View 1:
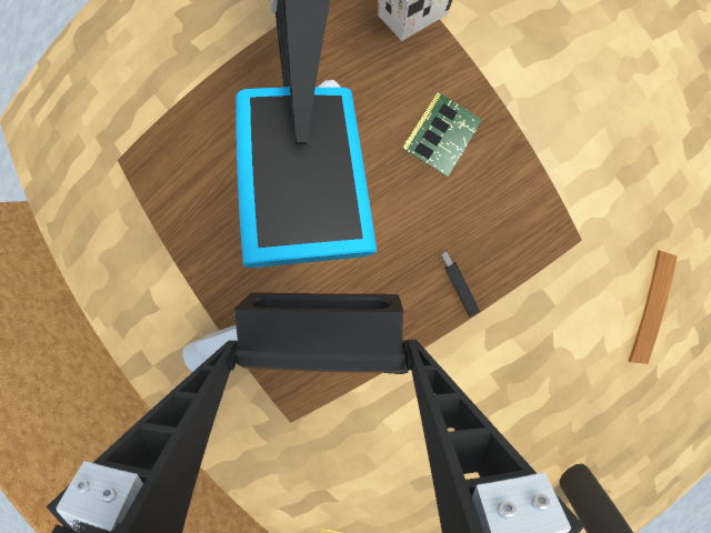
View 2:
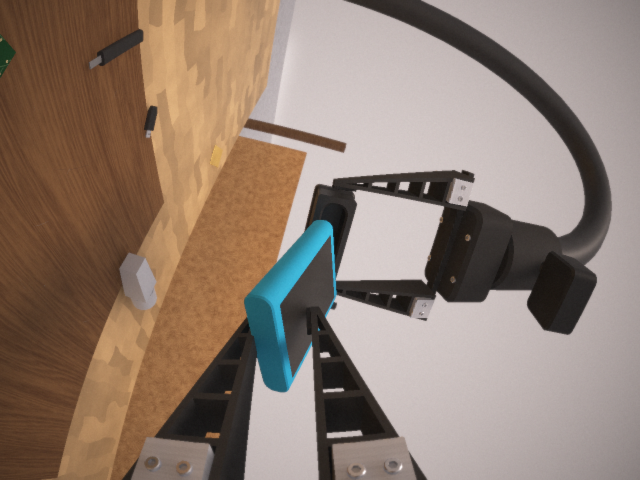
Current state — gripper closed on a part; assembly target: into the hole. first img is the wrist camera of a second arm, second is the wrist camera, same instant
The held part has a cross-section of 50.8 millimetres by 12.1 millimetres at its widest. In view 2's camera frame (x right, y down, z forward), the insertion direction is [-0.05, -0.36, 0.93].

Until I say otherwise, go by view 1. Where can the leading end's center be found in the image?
[311, 259]
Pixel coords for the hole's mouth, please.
[319, 301]
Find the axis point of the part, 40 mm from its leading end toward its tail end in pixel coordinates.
[300, 162]
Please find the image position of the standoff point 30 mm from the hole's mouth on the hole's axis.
[318, 223]
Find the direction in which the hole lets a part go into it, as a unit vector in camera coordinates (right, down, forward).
[0.00, 0.98, 0.20]
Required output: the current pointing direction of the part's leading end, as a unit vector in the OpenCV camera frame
[0.14, 0.98, -0.14]
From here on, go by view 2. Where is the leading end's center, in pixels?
[324, 262]
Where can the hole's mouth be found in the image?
[325, 246]
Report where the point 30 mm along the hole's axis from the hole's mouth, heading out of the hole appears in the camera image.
[329, 268]
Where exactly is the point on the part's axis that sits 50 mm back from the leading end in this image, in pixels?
[290, 314]
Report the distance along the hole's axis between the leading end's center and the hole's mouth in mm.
16 mm
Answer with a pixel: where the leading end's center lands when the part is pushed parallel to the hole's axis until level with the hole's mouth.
[323, 250]
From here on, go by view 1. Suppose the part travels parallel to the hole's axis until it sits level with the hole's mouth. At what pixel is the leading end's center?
[312, 301]
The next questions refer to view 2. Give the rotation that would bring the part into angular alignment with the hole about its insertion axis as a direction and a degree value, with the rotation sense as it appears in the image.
clockwise 17.1 deg
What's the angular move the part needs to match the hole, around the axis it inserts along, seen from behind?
17.1 degrees clockwise
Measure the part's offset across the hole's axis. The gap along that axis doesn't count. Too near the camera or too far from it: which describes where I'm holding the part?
Too far from it.
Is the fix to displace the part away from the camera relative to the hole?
No
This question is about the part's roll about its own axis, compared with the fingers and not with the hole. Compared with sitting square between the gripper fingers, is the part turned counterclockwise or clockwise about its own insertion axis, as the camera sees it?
Counterclockwise
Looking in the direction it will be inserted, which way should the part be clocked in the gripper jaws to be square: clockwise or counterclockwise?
Clockwise
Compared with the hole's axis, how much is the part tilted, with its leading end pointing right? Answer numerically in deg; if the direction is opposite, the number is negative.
21.1
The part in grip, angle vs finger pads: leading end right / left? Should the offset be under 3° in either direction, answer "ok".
Right
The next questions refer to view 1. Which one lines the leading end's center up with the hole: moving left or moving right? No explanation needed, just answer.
Right
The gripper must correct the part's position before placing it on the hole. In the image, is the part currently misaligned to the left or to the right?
To the left
